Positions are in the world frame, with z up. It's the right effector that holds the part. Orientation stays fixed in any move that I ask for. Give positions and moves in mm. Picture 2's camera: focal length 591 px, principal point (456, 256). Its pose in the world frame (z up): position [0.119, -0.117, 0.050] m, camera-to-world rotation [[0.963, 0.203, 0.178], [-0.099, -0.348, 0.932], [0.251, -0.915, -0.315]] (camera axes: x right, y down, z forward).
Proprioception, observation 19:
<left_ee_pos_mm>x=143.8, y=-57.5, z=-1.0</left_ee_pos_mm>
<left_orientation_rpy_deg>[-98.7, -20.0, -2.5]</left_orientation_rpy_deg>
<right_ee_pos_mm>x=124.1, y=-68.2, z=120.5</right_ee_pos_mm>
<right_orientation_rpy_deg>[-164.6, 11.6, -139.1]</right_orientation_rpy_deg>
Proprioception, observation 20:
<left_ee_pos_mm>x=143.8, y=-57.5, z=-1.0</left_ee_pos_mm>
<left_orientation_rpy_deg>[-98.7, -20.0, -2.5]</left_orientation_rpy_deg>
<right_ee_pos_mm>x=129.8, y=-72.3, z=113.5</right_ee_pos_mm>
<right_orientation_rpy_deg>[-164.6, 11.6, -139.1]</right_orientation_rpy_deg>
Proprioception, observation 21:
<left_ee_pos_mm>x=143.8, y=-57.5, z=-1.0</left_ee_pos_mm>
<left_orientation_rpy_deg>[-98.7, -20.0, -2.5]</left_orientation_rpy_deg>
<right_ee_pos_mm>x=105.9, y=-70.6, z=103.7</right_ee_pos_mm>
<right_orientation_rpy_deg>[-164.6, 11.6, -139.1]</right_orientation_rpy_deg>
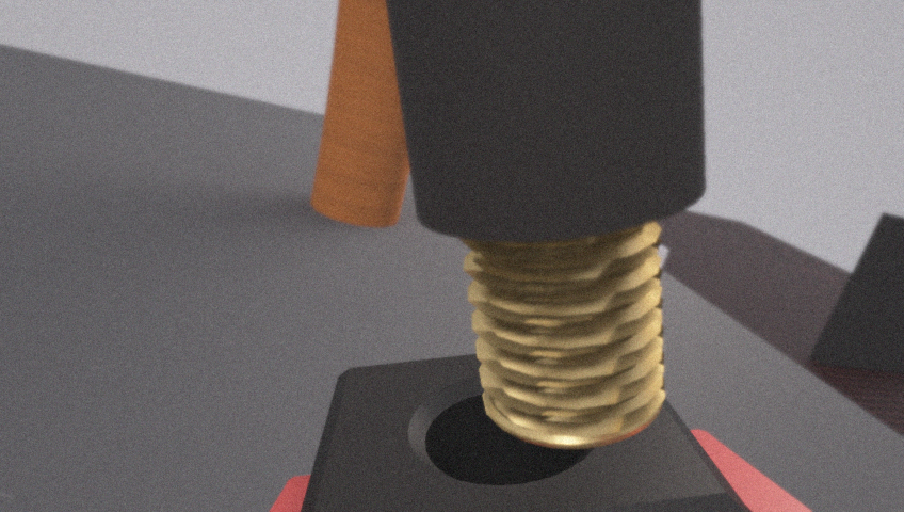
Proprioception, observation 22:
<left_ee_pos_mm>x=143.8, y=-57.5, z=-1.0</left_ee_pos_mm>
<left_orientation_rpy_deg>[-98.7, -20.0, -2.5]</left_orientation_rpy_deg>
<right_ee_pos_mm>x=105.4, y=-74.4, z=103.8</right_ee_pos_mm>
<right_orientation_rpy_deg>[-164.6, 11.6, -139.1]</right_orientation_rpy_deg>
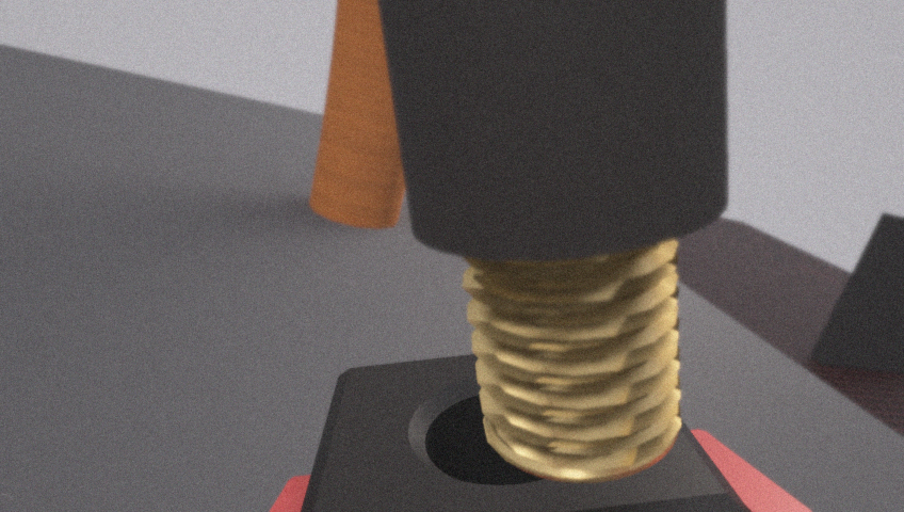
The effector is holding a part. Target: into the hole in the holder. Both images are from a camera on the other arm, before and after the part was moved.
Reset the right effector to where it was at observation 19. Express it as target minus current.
x=18.7, y=6.2, z=16.7
